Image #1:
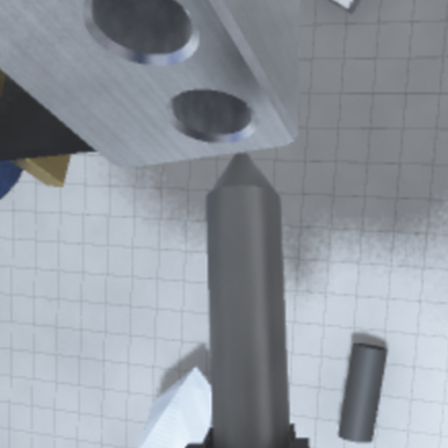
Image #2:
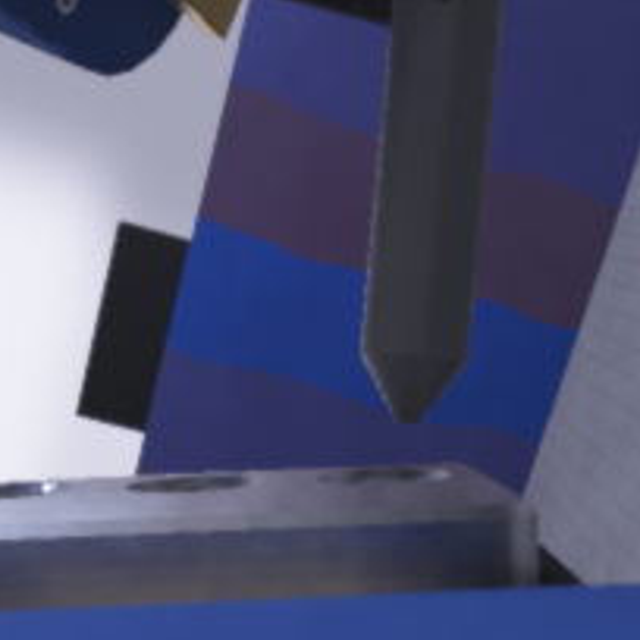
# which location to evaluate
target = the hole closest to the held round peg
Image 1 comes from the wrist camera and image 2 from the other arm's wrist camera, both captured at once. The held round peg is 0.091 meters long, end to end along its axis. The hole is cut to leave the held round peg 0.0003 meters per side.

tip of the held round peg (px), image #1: (241, 156)

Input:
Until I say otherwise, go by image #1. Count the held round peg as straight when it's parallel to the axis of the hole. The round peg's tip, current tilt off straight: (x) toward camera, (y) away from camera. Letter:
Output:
x

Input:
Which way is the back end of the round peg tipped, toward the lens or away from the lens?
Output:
Away from the lens
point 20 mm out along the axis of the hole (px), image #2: (377, 310)
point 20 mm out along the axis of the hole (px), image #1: (207, 221)
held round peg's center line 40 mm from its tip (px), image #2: (438, 99)
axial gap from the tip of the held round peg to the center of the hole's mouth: 6.2 mm

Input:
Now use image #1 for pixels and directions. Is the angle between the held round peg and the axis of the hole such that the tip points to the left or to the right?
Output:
left
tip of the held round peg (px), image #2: (407, 422)
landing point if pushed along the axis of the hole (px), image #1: (243, 125)
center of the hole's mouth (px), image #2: (383, 476)
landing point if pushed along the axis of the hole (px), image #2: (408, 470)
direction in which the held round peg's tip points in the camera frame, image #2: [-0.09, 0.99, 0.06]
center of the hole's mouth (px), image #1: (212, 118)

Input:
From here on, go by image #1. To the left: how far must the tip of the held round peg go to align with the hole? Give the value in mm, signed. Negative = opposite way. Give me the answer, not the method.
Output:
5.6
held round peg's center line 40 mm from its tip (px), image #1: (249, 374)
